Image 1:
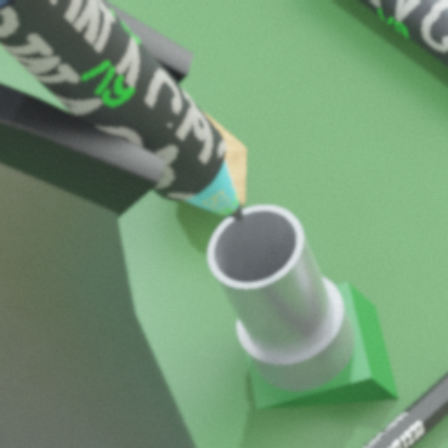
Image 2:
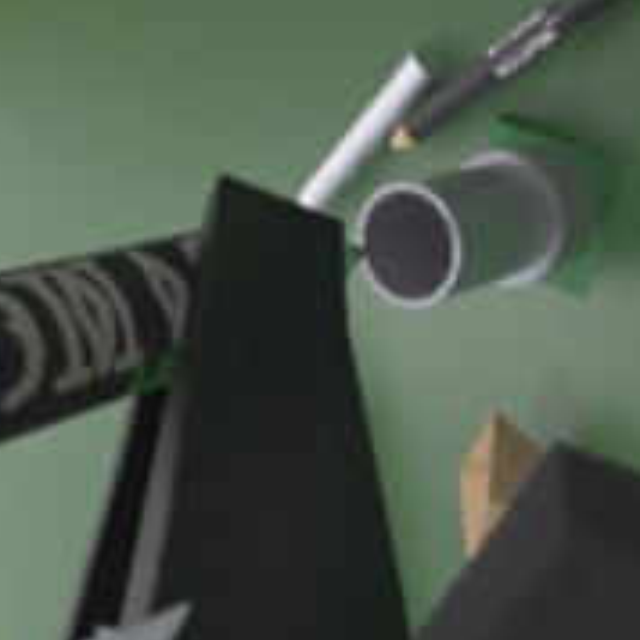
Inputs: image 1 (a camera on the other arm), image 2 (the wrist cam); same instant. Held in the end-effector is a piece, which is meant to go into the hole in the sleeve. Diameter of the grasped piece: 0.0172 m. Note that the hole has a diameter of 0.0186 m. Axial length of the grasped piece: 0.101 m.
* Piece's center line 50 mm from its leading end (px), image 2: (179, 304)
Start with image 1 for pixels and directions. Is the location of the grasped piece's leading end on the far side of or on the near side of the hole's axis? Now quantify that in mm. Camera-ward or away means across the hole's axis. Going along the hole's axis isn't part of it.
Near side, 1.0 mm
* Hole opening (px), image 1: (254, 246)
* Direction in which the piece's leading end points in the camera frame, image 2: [0.45, -0.15, 0.88]
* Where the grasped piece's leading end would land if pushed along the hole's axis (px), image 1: (256, 249)
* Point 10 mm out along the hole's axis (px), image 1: (242, 220)
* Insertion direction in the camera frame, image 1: [0.38, 0.44, 0.81]
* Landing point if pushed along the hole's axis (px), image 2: (407, 239)
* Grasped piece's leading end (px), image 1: (240, 217)
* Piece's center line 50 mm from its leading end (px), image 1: (124, 97)
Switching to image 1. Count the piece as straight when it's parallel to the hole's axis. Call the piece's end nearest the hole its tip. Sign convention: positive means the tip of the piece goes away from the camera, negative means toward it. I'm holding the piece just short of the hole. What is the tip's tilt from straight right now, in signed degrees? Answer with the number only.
3
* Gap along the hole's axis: 12.4 mm
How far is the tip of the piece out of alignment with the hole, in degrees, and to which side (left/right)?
11 degrees, right
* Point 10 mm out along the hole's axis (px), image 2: (370, 255)
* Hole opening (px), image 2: (406, 245)
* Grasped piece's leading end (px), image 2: (361, 252)
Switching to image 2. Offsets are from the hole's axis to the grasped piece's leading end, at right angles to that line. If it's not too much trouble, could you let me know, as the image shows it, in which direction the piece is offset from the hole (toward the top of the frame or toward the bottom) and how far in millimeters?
Toward the top of the frame, 0.9 mm
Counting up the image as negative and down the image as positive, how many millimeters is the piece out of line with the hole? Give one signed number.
-0.9 mm
